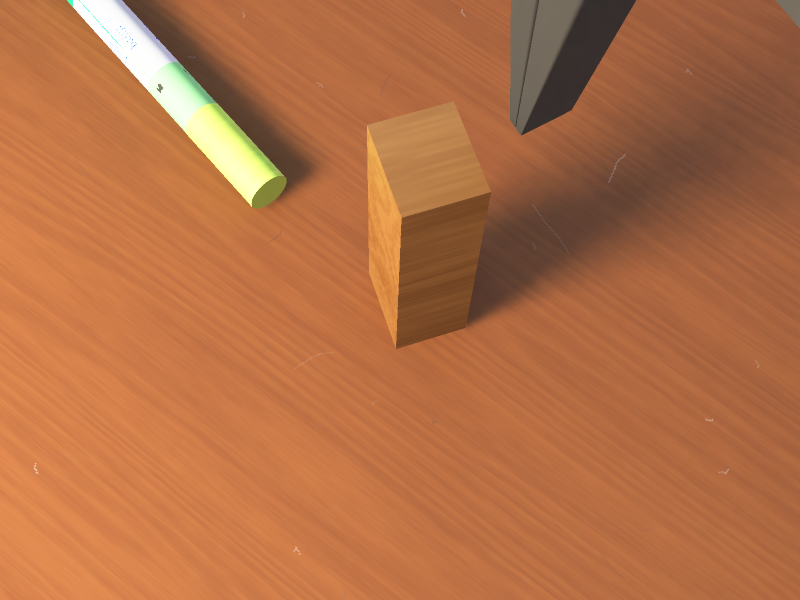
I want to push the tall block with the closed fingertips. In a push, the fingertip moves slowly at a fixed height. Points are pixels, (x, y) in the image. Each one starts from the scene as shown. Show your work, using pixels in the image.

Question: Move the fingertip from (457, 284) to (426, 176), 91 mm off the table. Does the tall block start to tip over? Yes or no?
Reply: Center of mass: (421, 238)
The push is 91 mm up, and the edge of the base is 16 mm past the center of mass.
Tipping takes table friction over about 0.2, and most tables have more.
Answer: Yes

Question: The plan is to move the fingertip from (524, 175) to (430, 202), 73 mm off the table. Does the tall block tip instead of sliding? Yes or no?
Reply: Center of mass: (421, 238)
The push is 73 mm up, and the edge of the base is 13 mm past the center of mass.
Tipping takes table friction over about 0.2, and most tables have more.
Answer: Yes
